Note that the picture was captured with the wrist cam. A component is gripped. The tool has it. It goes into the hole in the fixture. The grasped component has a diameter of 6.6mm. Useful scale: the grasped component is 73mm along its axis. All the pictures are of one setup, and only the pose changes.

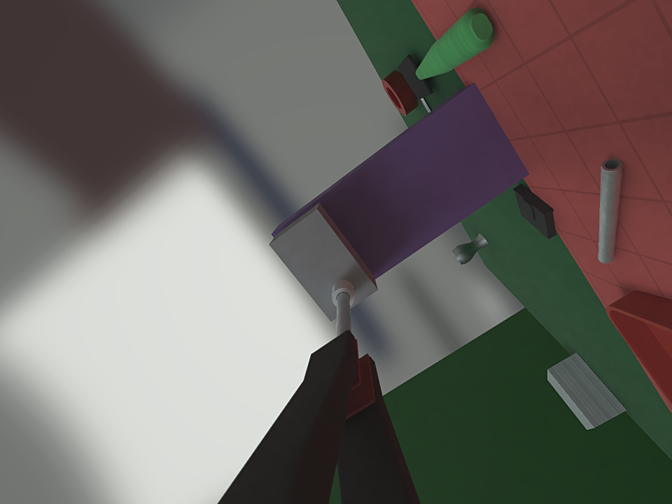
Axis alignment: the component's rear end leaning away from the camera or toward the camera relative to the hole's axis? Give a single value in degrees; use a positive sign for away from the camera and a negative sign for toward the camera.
0
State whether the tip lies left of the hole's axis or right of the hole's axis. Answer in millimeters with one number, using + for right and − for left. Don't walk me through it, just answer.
0
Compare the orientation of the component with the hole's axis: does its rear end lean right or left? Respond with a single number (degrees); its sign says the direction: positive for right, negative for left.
0
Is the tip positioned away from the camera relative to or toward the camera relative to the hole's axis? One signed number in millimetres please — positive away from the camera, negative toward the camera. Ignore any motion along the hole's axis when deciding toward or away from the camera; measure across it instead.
0
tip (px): (343, 298)

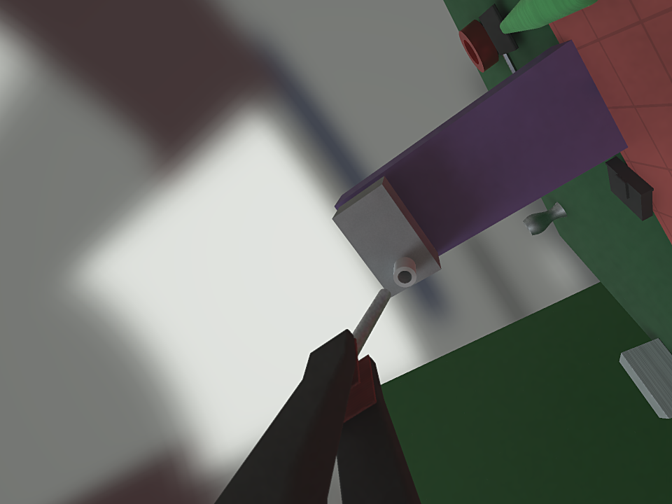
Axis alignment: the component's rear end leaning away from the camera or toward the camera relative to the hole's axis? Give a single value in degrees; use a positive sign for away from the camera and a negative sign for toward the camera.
-2
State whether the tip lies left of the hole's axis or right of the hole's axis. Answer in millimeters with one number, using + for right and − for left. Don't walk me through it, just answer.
-10
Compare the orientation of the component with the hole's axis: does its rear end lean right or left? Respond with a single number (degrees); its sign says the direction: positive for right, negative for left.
-11
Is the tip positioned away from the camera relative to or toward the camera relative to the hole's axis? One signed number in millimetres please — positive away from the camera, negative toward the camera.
+7
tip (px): (384, 294)

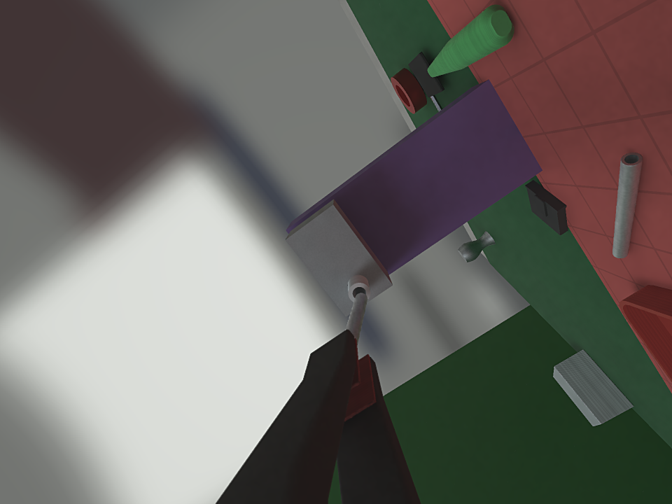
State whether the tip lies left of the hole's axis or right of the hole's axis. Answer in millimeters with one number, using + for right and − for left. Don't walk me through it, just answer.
+1
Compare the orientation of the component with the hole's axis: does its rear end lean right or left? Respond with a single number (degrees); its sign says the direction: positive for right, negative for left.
-9
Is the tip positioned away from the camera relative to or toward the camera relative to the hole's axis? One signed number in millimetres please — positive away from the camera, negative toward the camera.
+2
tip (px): (361, 298)

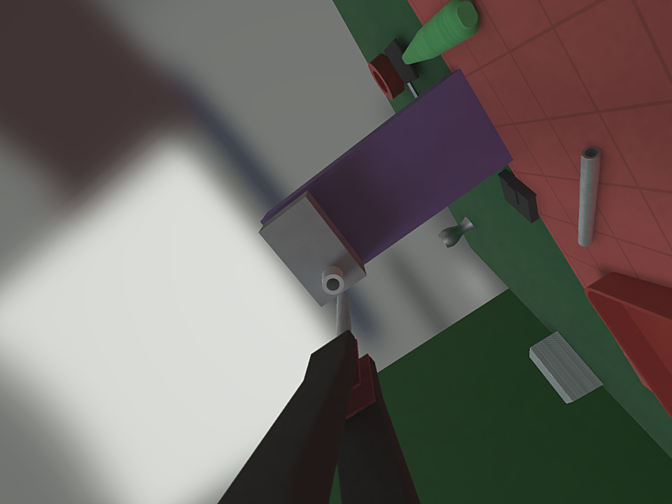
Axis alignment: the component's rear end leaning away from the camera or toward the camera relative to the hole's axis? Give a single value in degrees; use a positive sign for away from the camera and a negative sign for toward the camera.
-3
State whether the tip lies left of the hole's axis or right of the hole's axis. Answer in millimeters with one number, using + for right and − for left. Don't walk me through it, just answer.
+5
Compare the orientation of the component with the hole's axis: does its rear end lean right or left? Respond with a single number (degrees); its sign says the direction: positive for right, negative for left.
-2
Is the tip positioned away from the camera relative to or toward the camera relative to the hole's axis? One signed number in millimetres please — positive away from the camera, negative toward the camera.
+6
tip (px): (343, 298)

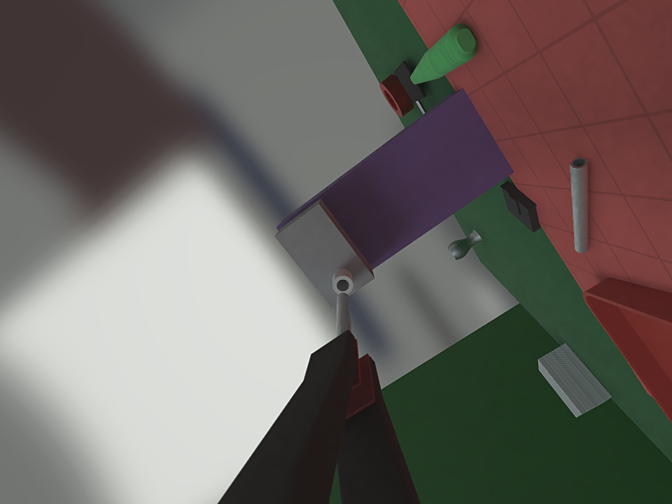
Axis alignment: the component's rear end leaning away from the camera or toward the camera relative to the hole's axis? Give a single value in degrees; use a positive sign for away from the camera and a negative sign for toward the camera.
0
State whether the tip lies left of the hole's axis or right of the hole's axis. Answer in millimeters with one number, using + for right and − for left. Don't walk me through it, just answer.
0
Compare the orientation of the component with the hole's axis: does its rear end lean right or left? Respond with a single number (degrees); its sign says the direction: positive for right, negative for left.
0
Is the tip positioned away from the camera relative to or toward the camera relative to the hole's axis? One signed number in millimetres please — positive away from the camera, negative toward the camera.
0
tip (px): (343, 298)

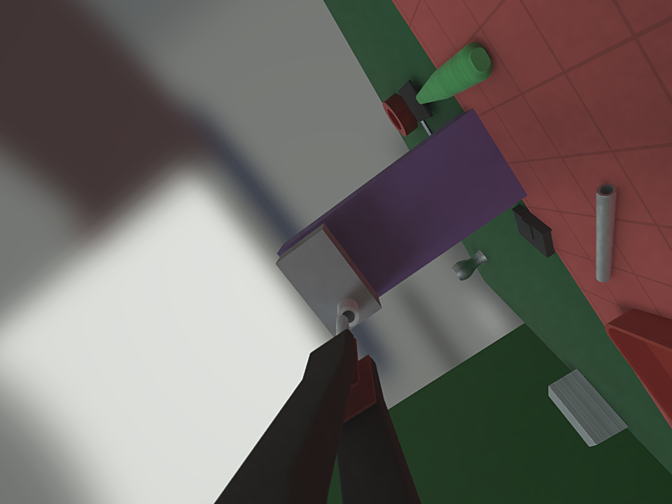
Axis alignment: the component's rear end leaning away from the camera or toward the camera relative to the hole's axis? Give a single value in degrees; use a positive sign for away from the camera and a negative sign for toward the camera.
-9
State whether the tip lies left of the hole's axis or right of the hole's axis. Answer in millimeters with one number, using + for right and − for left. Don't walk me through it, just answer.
-3
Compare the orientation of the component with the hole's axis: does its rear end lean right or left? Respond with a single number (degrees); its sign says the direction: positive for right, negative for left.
+1
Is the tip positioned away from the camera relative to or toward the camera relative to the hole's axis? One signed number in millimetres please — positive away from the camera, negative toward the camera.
+1
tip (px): (341, 320)

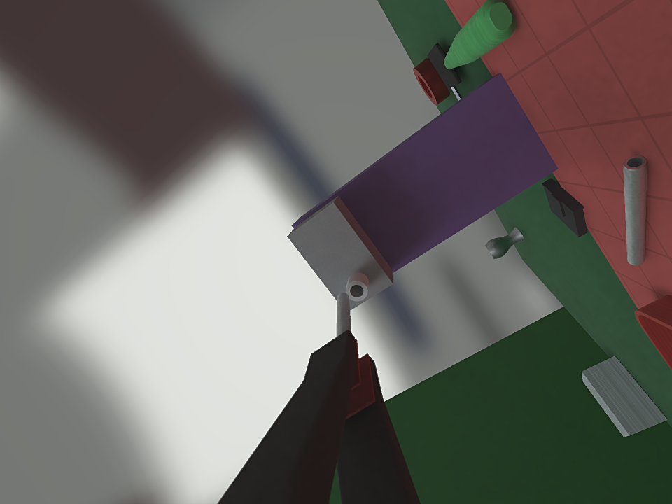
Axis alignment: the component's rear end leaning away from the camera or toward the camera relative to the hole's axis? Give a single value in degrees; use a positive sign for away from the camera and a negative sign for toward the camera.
-3
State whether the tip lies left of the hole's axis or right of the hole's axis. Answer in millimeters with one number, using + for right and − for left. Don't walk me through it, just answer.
-6
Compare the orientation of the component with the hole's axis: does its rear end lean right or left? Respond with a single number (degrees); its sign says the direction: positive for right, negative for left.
+6
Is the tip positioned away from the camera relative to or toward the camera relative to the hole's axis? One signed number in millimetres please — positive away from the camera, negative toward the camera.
+4
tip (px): (343, 298)

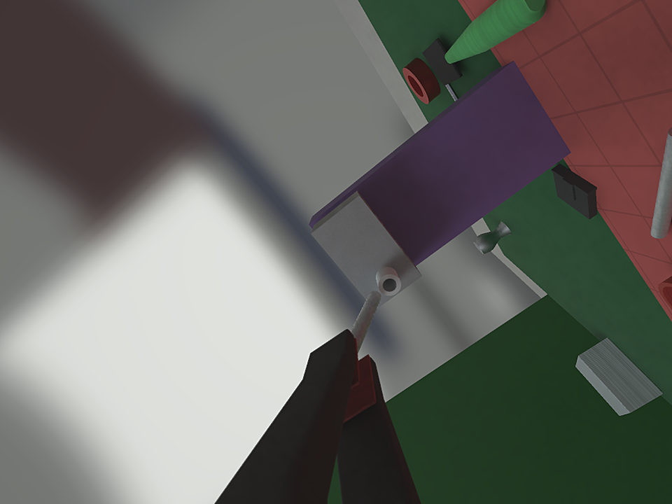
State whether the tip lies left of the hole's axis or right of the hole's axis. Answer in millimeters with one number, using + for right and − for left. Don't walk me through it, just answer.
-9
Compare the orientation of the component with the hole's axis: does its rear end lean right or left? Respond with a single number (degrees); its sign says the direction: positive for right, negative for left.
-16
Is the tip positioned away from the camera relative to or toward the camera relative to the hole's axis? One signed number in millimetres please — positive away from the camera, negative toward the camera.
+3
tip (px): (375, 296)
